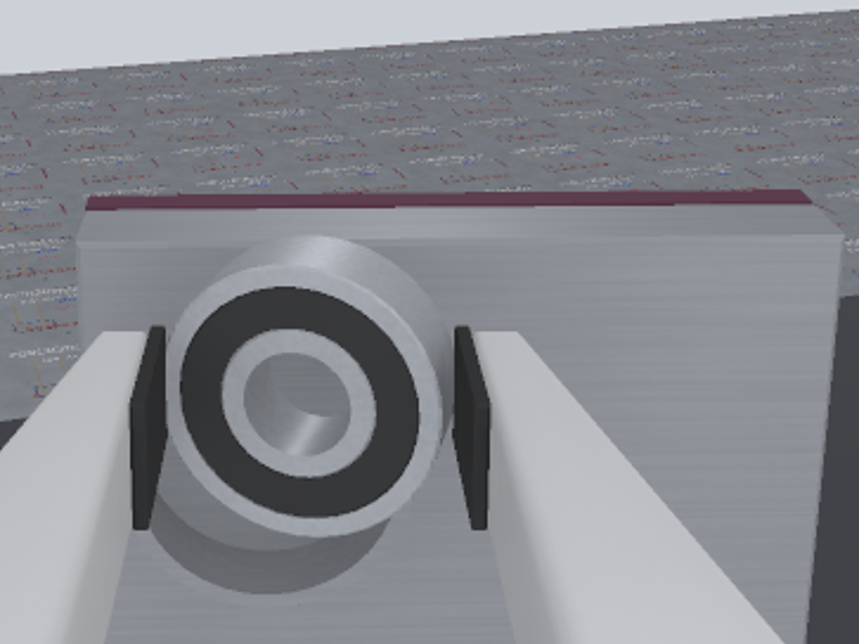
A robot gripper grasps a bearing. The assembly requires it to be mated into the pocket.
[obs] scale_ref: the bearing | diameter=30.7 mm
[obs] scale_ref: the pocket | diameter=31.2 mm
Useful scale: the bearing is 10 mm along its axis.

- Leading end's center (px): (320, 367)
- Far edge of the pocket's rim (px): (272, 594)
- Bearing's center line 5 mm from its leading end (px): (308, 386)
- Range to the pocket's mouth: 18.1 cm
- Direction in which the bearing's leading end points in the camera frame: [0.26, -0.23, 0.94]
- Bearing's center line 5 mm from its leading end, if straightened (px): (321, 388)
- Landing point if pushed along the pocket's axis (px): (318, 338)

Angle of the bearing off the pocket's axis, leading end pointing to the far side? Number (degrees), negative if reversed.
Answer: +2

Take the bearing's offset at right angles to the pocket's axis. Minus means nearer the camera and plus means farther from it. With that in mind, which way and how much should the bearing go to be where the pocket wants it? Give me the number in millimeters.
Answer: +17.7 mm

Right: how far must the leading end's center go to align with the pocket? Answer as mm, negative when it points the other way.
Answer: -6.3

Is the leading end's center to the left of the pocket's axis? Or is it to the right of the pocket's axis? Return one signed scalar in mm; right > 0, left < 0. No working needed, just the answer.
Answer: +6.3

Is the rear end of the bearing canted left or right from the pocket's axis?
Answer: Left

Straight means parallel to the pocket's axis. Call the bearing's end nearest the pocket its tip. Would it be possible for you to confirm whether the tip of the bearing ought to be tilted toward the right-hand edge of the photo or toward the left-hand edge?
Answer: It ought to be tilted toward the left-hand edge.
